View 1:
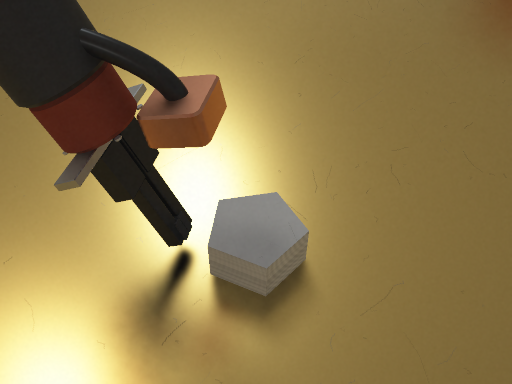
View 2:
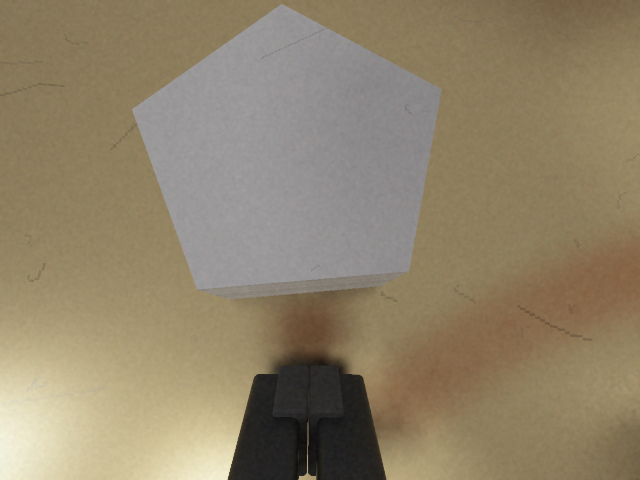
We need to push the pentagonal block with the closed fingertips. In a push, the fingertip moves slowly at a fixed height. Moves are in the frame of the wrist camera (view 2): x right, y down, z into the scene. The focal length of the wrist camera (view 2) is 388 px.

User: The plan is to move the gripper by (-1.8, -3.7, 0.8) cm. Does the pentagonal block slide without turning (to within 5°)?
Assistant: No
